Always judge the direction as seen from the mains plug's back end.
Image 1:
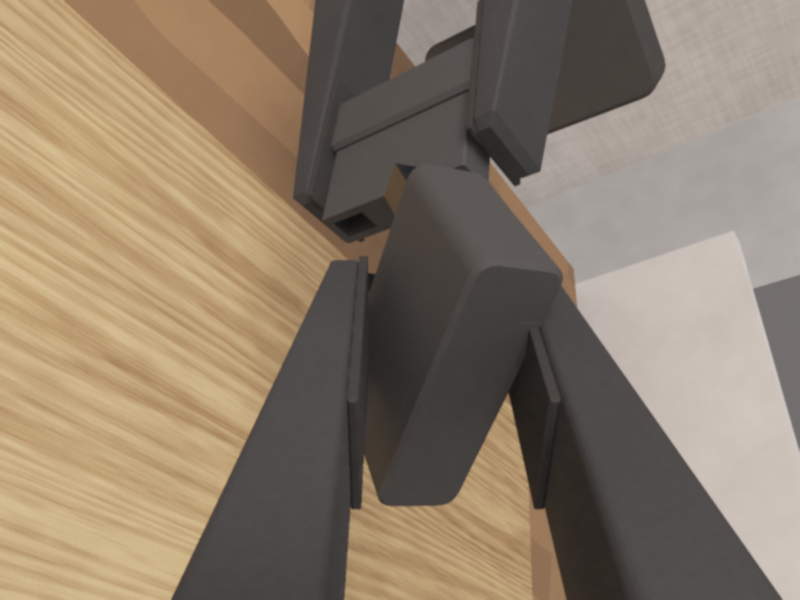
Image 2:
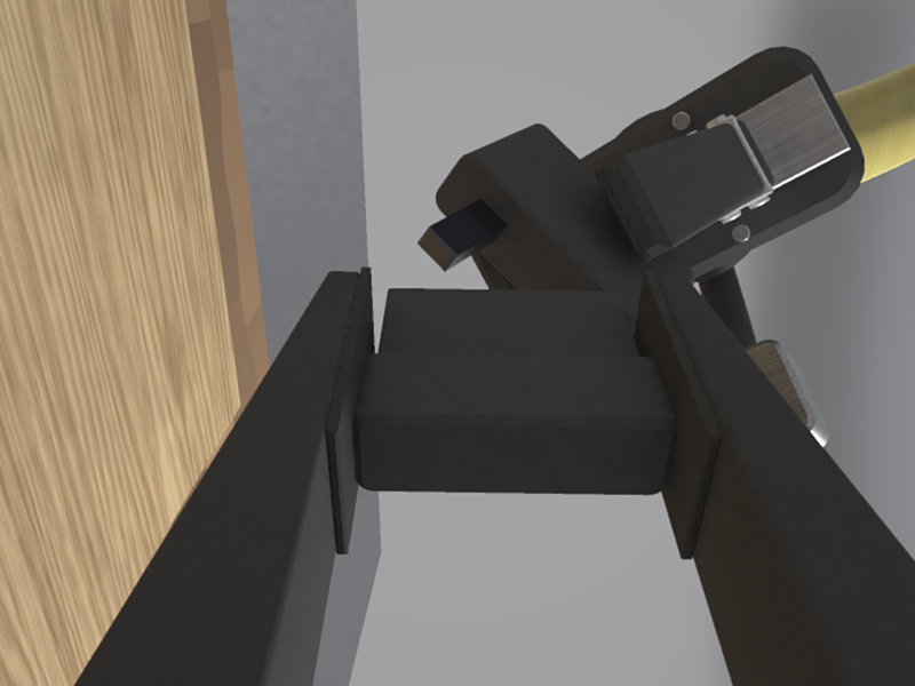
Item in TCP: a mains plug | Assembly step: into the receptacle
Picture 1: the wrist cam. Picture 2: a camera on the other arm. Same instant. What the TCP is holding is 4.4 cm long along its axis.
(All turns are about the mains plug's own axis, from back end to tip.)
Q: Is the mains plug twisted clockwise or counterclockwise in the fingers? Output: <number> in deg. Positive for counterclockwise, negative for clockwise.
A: -17

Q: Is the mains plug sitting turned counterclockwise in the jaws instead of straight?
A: No

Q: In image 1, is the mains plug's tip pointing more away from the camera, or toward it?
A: Away
